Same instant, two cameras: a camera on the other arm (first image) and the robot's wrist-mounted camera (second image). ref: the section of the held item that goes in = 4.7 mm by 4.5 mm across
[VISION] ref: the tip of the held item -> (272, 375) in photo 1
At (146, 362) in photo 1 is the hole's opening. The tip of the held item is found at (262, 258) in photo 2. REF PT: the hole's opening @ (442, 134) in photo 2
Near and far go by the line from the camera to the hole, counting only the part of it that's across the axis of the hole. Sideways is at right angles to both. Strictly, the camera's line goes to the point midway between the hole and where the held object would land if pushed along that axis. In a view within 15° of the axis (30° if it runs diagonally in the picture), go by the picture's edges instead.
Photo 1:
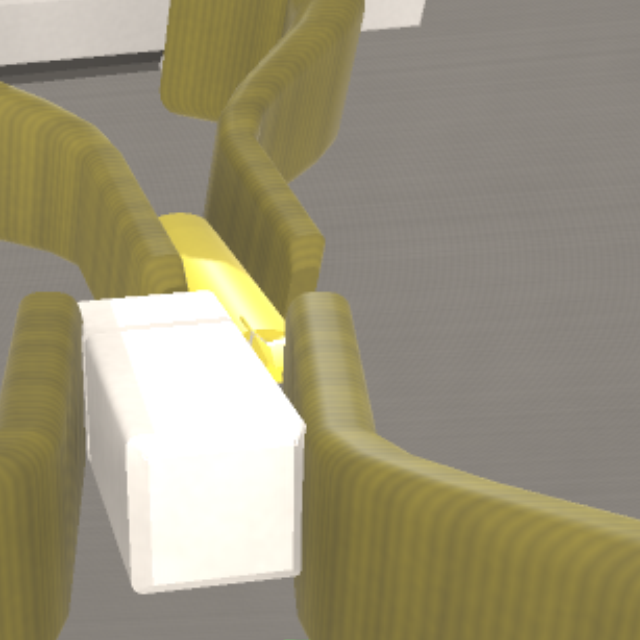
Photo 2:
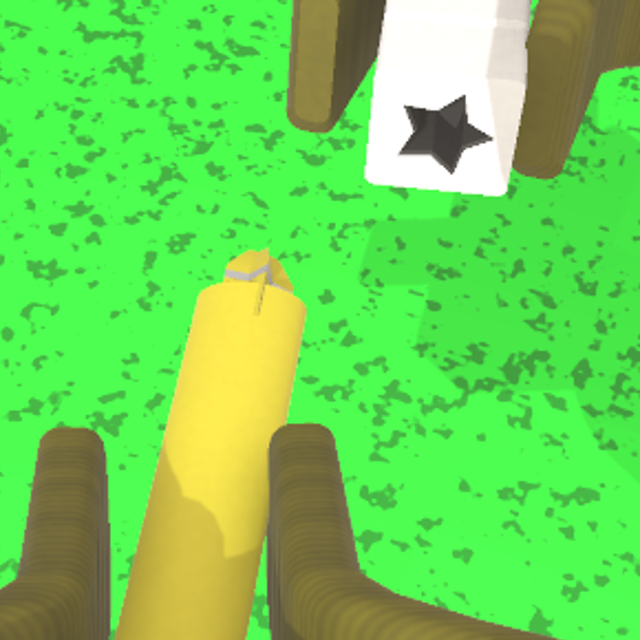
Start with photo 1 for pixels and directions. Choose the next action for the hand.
Move the held item 0.007 m to the left and 0.010 m nearer to the camera. Then guide it straight in.
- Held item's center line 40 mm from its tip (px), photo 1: (176, 234)
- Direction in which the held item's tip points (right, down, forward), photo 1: [0.16, 0.38, -0.91]
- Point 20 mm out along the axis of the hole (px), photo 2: (419, 343)
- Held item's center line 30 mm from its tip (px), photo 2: (185, 615)
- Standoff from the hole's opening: 0.008 m
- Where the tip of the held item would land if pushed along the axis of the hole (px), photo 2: (278, 179)
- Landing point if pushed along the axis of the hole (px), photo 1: (302, 417)
